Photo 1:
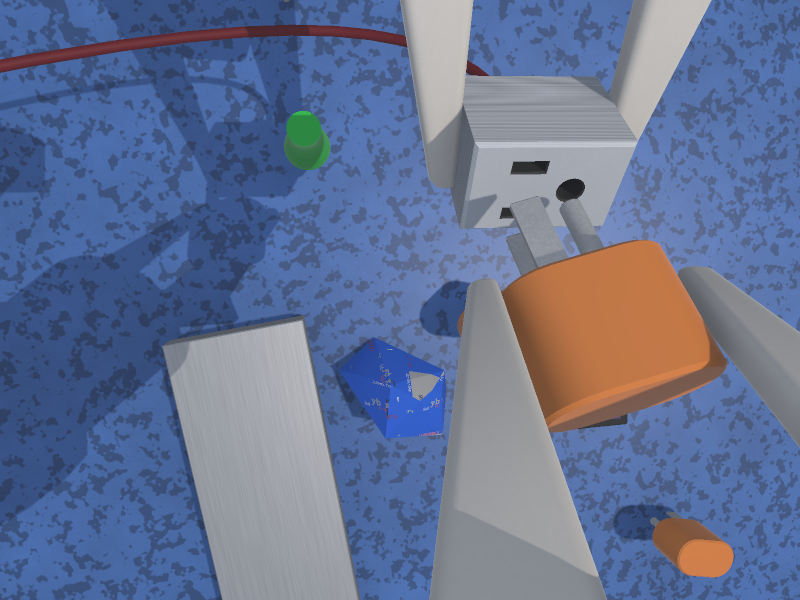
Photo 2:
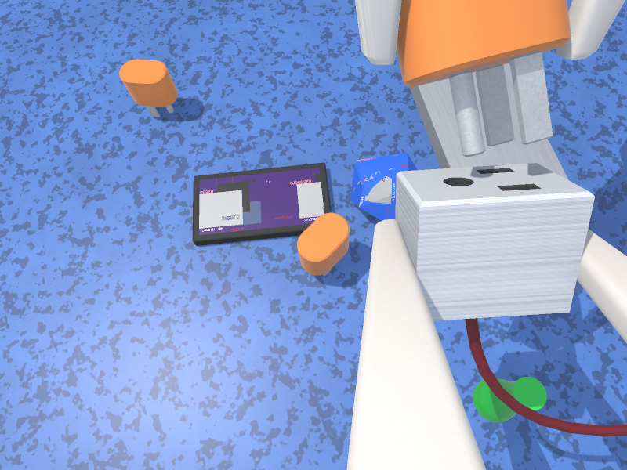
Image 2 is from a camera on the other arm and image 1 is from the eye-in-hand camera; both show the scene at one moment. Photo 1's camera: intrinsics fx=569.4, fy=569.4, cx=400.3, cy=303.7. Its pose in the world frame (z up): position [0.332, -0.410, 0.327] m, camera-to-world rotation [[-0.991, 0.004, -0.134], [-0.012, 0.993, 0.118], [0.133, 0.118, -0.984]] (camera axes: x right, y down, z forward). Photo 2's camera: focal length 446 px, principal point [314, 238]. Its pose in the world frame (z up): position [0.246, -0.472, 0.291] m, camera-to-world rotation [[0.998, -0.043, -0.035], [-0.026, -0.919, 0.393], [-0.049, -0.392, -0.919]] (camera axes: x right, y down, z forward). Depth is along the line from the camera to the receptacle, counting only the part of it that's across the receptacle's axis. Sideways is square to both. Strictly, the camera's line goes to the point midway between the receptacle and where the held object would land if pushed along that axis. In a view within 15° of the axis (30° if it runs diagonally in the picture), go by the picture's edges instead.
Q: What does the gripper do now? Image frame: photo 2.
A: Swing the grasped plug's rear end 15° right and 7° to the near side, pivoting on its tip. Twist it 12° clockwise, as seen from its rear end. Shift the grasped plug 2.1 mm left and 1.0 mm to the near side. Then push it straight in.
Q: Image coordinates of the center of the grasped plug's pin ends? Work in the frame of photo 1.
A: [543, 211]
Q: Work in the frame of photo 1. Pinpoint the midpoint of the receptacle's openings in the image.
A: [545, 190]
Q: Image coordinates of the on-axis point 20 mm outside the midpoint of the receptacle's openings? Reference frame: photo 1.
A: [570, 251]
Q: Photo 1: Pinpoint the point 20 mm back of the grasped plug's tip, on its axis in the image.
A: [579, 288]
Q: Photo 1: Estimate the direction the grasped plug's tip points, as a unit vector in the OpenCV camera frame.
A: [-0.26, -0.85, 0.45]
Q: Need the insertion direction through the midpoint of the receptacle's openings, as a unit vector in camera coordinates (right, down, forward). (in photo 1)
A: [-0.09, -0.75, 0.65]
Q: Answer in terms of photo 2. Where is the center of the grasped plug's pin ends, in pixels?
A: [497, 148]
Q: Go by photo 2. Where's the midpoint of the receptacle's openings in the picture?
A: [484, 180]
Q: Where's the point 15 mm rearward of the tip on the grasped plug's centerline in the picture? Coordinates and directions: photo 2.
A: [486, 79]
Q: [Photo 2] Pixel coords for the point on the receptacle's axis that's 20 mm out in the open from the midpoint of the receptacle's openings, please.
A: [494, 88]
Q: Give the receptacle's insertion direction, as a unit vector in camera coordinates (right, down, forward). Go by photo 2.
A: [0.05, 0.91, 0.42]
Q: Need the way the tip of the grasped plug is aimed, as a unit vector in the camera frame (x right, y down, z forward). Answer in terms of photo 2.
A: [0.24, 0.95, 0.21]
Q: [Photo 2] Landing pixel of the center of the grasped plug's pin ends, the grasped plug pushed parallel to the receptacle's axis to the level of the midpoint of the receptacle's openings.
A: [494, 179]
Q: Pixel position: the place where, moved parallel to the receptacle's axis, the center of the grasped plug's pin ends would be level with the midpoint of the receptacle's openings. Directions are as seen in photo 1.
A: [535, 191]
